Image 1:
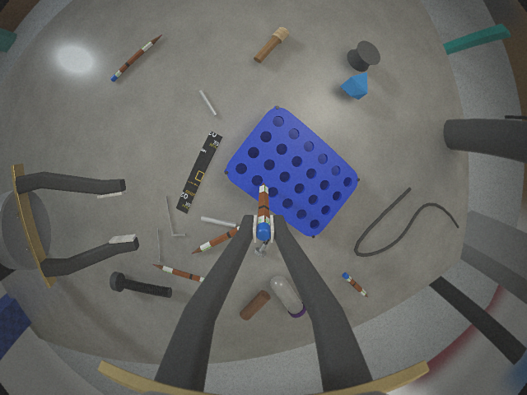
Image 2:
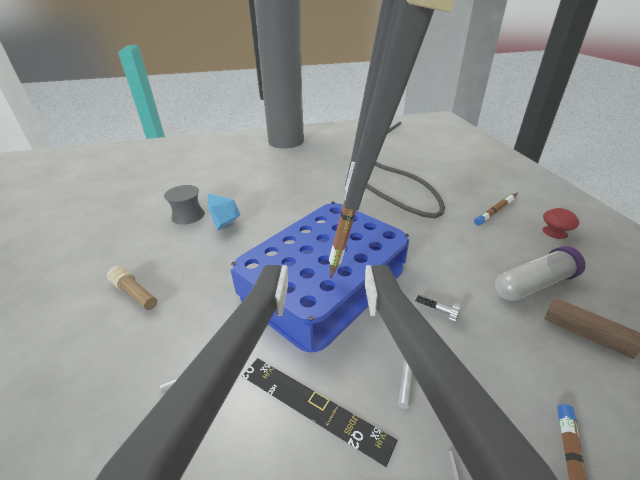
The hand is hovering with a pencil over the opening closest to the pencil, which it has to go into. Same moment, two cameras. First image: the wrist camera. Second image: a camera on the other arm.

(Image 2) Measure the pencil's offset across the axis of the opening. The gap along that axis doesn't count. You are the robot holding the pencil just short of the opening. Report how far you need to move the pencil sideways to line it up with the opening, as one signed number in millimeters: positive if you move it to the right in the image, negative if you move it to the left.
-3 mm

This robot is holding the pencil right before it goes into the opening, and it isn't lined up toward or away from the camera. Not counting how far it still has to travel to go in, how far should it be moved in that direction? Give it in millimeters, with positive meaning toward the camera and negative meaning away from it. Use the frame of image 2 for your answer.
+7 mm

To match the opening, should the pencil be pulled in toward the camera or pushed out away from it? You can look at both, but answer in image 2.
Pulled in

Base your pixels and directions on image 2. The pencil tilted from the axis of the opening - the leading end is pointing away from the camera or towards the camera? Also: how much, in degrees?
5.3 deg away

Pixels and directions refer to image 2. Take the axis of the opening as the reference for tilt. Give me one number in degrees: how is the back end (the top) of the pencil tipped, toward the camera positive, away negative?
+5.3°

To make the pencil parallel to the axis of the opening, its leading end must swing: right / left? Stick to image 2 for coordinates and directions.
right

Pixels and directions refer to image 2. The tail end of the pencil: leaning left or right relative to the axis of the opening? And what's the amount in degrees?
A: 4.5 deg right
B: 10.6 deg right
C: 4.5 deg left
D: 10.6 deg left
B
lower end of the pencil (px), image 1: x=263, y=182
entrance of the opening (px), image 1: x=257, y=180
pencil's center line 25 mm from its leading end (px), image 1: x=263, y=190
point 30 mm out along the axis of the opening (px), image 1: x=258, y=185
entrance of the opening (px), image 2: x=327, y=285
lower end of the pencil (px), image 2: x=330, y=278
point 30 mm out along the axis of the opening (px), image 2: x=326, y=258
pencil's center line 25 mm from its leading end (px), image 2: x=335, y=258
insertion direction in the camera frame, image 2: [0.01, 0.81, 0.59]
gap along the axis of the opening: 2 mm
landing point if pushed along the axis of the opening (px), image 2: x=330, y=279
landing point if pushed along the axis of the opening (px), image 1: x=263, y=182

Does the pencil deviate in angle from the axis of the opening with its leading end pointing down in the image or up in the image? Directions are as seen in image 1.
up

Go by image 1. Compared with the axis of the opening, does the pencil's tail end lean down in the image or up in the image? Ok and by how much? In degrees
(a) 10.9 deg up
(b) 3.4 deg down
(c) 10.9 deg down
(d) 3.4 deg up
c
